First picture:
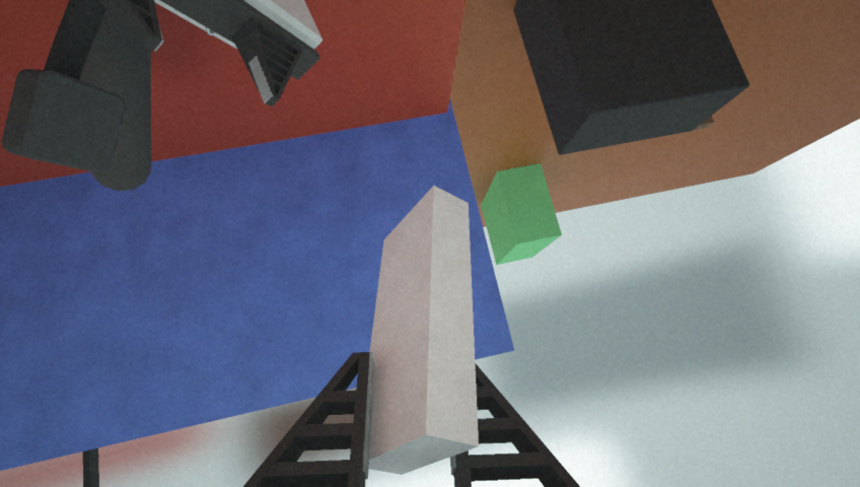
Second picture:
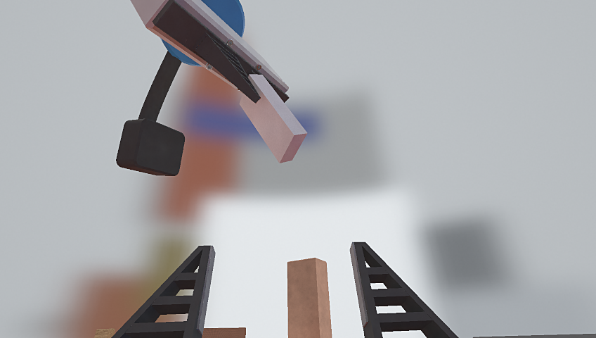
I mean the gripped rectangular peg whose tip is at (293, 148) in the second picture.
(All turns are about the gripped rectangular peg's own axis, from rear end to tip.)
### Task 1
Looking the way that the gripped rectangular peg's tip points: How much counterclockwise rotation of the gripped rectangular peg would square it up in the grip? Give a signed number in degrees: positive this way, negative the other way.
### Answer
+32
